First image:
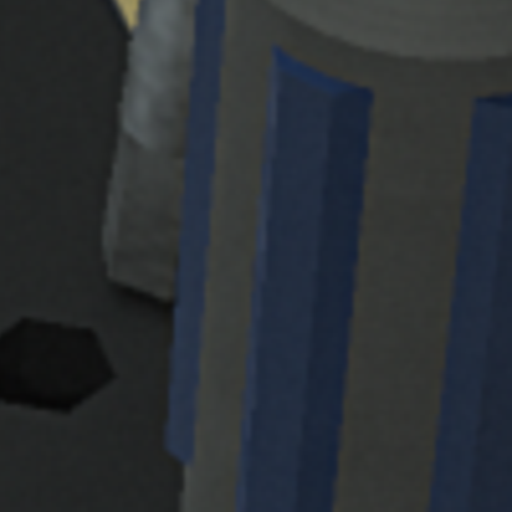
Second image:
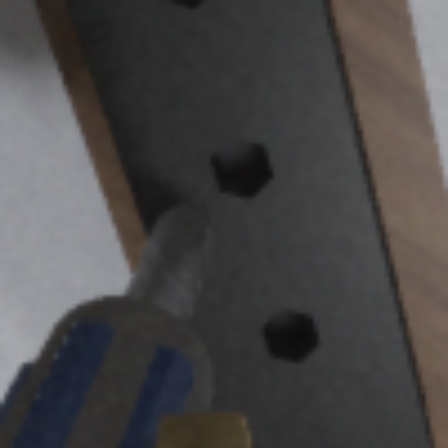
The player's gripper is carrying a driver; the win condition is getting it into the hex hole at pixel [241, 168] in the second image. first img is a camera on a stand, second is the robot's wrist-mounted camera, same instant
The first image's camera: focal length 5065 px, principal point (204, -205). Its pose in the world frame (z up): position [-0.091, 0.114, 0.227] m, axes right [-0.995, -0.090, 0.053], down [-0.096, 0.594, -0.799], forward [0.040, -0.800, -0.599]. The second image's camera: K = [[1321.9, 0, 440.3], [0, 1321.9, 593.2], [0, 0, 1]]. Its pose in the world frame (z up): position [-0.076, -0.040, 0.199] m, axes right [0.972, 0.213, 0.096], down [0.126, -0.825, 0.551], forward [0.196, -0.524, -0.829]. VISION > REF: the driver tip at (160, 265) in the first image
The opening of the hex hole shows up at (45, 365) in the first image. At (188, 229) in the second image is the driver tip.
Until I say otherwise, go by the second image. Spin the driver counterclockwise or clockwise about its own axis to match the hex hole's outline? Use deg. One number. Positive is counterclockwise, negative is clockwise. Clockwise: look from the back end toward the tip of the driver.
+12
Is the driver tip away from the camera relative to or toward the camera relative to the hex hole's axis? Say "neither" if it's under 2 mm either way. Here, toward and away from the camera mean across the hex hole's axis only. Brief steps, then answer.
The second image: tip at (188, 229), hex hole at (241, 168)
The first image: tip at (160, 265), hex hole at (45, 365)
Let g be the gap along the axis, d the offset away from the second image's camera, and s the offset to the right in the second image
s ≈ -5.2 mm
In the second image it looks 8.0 mm out along the axis: 0.27 g + 0.96 d + 0.05 s = 8.0
In the first image it looks 5.8 mm out along the axis: 0.73 g + 0.68 d + 0.07 s = 5.8
Solving: g = 0.6 mm, d = 8.4 mm
Final answer: away
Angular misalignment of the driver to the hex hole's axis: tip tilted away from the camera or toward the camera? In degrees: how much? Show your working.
If it were straight, the driver would be seen about 19° from end-on
It's seen about 25° from end-on
Its back end leans 25 - 19 = 6° away from the camera, so its tip points toward the camera
Final answer: 6° toward
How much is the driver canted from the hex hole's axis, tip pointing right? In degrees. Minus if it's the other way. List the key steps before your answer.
Tip at (188, 229)
50 mm back along its center line: (101, 441)
If it were straight, that would be at (153, 406)
The difference has a component of 47.2 px left
At about 11.28 px/mm, that's 47.2 / 11.28 = 4.2 mm
Its back end leans asin(4.2 / 50) = 5° that way, so its tip points right
Final answer: +5
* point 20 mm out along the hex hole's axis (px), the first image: (58, 82)
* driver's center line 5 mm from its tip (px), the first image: (173, 193)
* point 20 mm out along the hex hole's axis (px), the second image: (236, 221)
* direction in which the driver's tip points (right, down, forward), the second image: [0.01, -0.61, 0.79]
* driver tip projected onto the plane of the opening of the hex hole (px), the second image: (188, 227)
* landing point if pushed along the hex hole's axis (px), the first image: (159, 272)
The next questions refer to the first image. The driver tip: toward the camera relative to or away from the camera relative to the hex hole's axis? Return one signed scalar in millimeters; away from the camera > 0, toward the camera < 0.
+7.9
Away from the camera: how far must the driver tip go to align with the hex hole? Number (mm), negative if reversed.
-7.9
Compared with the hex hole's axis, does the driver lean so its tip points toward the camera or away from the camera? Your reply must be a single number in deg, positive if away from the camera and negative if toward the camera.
-5
